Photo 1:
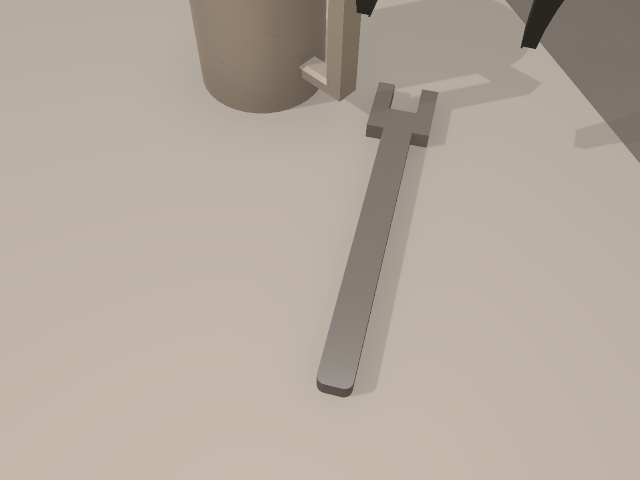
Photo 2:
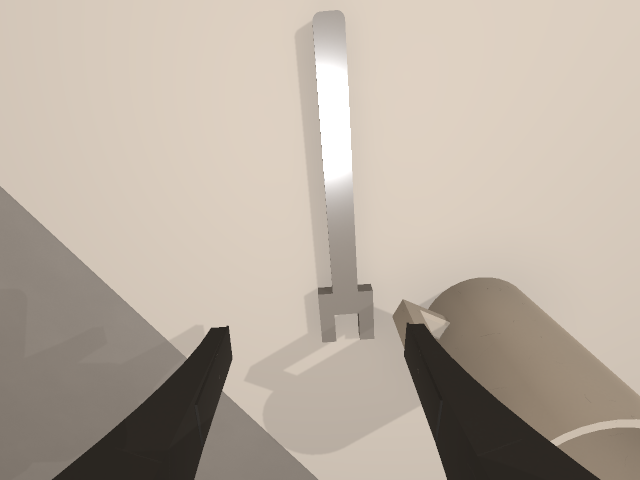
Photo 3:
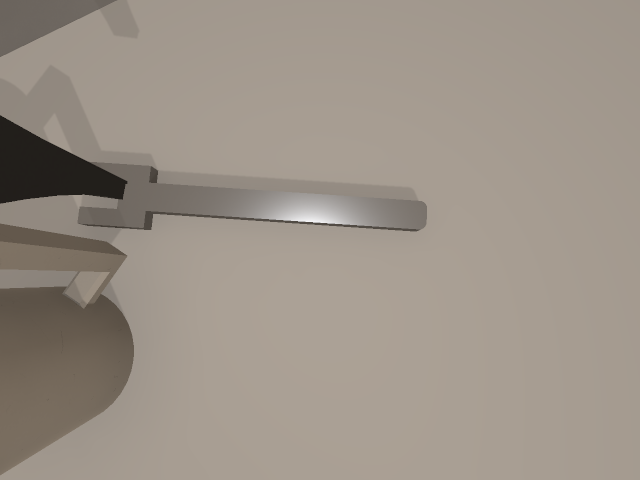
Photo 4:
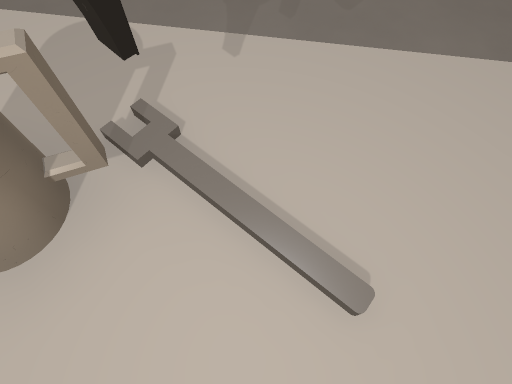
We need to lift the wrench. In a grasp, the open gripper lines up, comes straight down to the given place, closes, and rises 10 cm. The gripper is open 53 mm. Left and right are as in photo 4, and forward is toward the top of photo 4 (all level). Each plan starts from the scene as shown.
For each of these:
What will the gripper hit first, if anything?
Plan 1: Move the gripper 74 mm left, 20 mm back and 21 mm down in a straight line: The mug
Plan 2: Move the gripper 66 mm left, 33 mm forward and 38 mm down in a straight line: The mug
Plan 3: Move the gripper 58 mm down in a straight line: Nothing
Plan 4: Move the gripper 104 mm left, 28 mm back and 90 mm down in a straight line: The mug
